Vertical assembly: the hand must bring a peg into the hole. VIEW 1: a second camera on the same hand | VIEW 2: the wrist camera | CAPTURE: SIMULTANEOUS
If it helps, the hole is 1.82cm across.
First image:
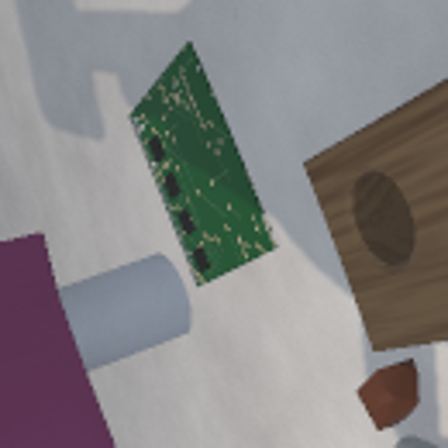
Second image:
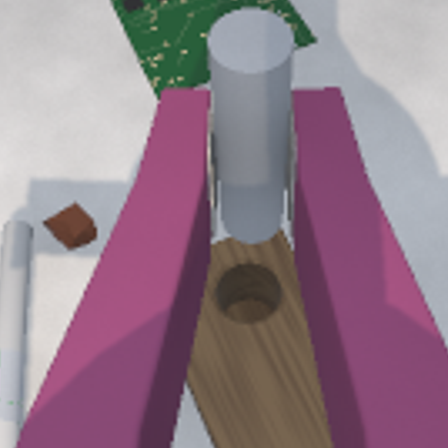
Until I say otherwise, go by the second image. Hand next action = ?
It's lined up and straight, so push it straight in.
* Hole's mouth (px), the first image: (378, 220)
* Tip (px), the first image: (170, 294)
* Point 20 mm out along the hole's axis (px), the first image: (292, 254)
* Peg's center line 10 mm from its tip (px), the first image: (116, 314)
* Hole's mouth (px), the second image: (249, 290)
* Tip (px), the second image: (252, 215)
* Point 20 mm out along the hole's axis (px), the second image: (248, 261)
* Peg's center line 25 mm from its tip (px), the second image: (251, 158)
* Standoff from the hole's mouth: 43.9 mm
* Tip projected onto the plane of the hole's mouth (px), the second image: (252, 288)
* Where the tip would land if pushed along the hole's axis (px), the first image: (375, 214)
